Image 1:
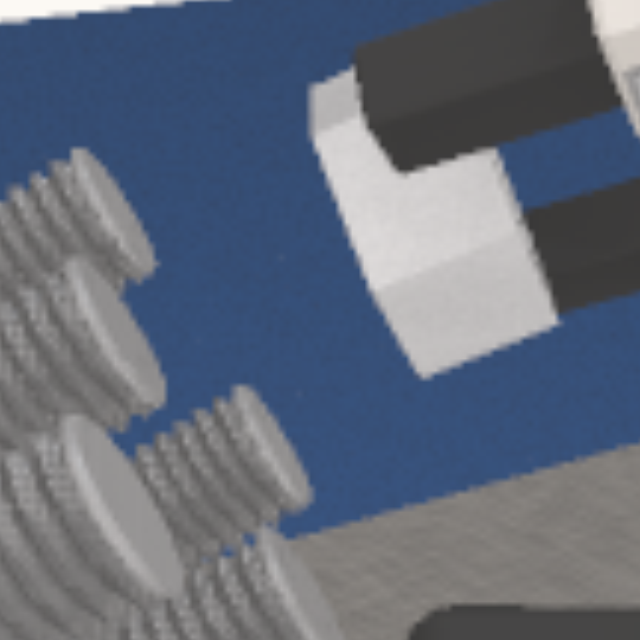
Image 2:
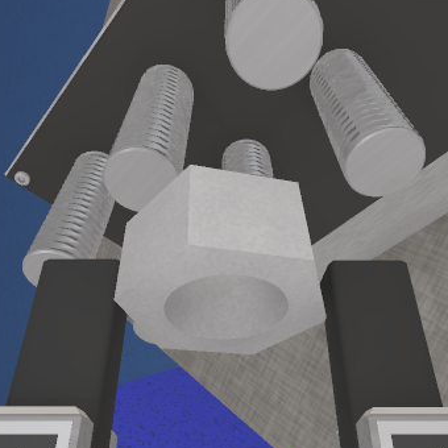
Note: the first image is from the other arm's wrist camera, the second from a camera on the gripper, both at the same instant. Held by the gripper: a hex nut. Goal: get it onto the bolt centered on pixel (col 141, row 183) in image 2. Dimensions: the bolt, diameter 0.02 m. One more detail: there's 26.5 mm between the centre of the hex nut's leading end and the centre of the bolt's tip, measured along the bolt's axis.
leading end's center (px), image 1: (363,233)
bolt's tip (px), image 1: (123,328)
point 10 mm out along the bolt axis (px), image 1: (199,280)
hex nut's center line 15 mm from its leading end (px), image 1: (485,181)
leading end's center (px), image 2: (223,234)
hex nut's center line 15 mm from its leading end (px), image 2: (226,300)
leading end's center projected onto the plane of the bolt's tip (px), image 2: (224,164)
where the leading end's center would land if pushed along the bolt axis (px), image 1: (173,350)
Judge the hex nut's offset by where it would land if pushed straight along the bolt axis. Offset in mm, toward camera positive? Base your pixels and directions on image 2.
9 mm
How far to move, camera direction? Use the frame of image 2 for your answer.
9 mm away from the camera.
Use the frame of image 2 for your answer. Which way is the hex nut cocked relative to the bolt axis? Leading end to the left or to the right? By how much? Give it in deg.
left, 4°
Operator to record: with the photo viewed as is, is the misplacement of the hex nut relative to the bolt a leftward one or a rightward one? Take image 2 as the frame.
Rightward
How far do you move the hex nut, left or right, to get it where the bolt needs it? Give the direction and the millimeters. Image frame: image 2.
19 mm left
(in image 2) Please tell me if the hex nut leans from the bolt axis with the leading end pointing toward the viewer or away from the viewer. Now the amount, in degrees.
toward, 8°
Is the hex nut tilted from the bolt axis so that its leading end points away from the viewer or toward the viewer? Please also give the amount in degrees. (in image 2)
toward, 8°
